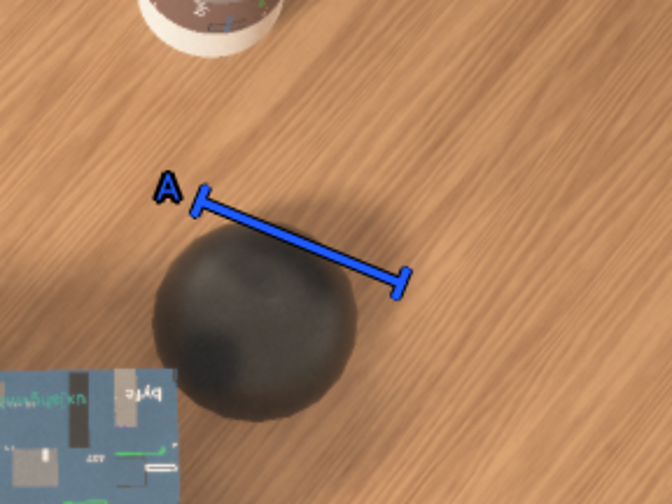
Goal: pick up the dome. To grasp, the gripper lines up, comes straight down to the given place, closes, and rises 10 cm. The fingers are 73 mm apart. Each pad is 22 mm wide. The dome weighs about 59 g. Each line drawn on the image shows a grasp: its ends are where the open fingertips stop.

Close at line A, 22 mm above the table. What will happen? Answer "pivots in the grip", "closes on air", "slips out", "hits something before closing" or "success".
slips out
